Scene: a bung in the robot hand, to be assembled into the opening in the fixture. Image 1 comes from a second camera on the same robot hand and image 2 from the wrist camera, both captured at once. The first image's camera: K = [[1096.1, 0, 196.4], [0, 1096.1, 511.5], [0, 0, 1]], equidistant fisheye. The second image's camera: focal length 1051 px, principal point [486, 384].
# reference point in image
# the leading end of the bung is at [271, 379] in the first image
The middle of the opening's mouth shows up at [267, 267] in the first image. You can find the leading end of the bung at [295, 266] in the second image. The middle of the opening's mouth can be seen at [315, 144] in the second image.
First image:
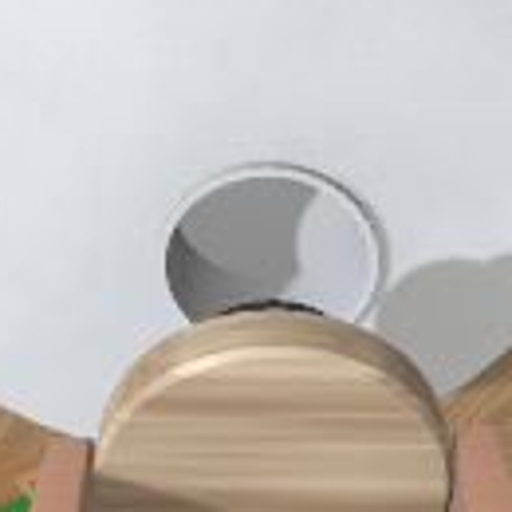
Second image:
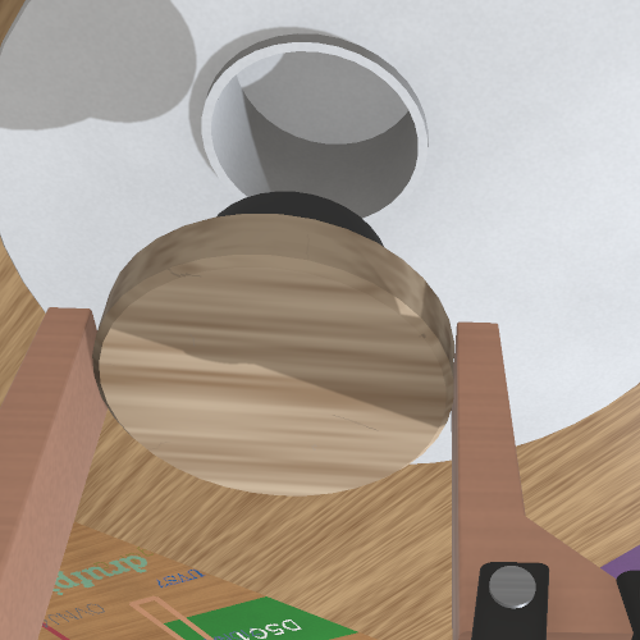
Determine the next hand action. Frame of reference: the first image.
It's lined up and straight, so push it straight in.

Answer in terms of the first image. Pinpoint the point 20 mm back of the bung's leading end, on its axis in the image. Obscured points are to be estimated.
[273, 475]

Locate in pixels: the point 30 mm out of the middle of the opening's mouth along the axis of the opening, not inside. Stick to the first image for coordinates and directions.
[270, 380]

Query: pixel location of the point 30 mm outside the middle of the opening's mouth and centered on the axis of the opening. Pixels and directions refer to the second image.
[296, 268]

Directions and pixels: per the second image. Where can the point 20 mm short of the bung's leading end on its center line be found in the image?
[279, 369]

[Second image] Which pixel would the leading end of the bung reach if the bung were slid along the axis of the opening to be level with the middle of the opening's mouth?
[315, 143]

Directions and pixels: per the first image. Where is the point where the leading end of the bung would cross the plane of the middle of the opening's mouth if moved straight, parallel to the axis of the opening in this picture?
[267, 268]
